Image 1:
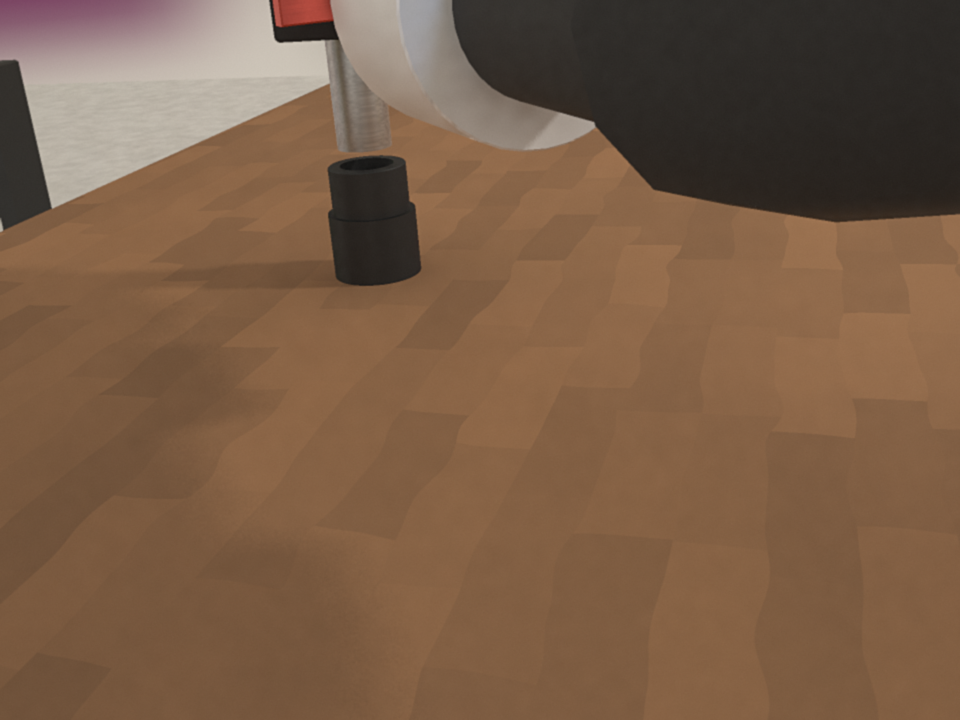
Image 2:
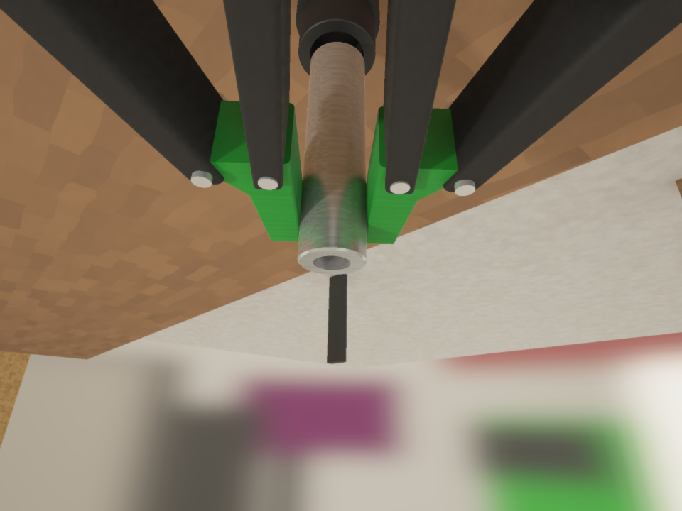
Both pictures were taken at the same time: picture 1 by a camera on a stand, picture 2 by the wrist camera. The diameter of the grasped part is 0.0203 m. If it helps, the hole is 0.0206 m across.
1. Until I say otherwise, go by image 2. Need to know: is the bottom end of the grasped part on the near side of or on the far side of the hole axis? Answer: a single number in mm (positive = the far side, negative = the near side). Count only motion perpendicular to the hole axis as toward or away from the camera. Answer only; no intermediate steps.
-1.4
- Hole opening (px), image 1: (366, 163)
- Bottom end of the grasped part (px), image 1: (364, 146)
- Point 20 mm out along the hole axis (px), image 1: (360, 110)
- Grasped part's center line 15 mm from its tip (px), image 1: (360, 105)
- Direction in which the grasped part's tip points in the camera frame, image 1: [0.07, 0.92, 0.39]
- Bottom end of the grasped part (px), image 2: (337, 66)
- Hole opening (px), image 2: (336, 56)
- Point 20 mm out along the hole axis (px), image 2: (335, 95)
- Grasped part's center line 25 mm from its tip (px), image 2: (336, 118)
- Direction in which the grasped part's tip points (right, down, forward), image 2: [0.02, -0.92, 0.39]
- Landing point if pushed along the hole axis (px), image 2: (338, 53)
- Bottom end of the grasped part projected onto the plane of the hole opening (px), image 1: (366, 164)
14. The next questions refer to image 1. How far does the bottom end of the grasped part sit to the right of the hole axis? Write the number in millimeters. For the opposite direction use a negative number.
0.1
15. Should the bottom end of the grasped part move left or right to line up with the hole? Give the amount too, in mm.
0.1 mm left
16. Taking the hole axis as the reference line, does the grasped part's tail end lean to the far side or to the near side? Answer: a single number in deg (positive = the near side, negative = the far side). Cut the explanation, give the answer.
0
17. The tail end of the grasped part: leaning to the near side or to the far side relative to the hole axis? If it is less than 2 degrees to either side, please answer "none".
none
